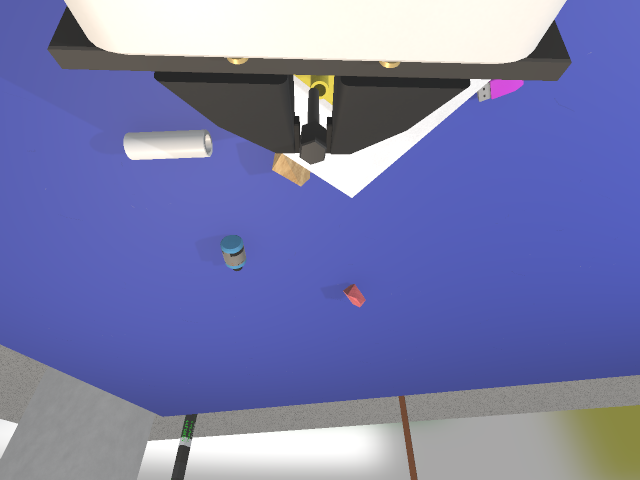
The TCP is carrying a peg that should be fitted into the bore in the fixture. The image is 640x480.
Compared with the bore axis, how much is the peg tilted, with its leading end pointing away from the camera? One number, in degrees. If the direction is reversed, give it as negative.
1.5

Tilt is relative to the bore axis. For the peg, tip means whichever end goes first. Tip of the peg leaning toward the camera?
No

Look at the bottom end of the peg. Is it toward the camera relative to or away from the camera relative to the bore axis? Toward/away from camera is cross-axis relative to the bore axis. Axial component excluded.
Toward
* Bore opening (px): [319, 90]
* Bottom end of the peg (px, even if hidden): [313, 92]
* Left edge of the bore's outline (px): [313, 90]
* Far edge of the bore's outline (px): [319, 96]
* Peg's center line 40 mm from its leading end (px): [313, 144]
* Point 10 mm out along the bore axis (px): [319, 101]
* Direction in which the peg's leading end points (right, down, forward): [-0.01, -0.74, 0.68]
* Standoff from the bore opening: 0.005 m
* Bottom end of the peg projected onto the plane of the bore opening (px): [313, 86]
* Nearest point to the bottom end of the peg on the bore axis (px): [319, 96]
